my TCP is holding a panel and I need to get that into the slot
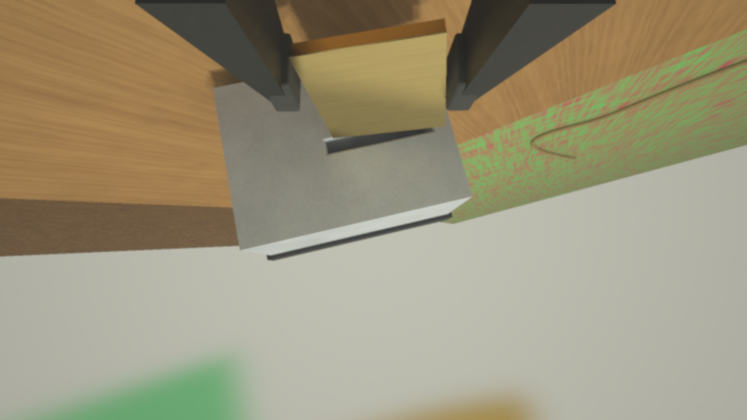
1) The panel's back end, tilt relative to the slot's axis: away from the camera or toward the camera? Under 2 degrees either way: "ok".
away

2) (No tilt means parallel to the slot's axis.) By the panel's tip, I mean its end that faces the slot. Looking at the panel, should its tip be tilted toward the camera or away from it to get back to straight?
away

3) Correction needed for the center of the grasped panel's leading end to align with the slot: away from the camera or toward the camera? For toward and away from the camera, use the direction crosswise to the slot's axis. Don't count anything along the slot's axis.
toward

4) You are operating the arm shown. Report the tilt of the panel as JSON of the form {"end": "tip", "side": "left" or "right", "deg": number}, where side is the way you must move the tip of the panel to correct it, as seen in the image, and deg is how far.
{"end": "tip", "side": "left", "deg": 13}

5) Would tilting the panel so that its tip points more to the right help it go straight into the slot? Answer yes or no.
no

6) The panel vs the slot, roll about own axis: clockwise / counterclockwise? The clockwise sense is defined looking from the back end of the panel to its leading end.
clockwise

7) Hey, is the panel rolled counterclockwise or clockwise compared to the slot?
clockwise

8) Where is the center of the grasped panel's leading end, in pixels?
[387, 127]

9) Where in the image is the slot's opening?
[379, 135]

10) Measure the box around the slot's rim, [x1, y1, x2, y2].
[324, 118, 433, 153]

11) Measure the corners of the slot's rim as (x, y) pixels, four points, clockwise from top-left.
[324, 140], [429, 118], [433, 130], [327, 153]

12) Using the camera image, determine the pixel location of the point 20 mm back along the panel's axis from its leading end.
[377, 89]

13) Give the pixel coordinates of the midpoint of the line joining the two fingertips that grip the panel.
[372, 88]

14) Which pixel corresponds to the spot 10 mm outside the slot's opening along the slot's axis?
[380, 124]

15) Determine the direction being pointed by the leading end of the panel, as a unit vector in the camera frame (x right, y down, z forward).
[0.19, 0.35, 0.92]

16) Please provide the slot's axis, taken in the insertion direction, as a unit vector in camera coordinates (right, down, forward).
[-0.02, 0.18, 0.98]

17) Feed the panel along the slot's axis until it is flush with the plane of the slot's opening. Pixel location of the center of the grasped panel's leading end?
[386, 133]
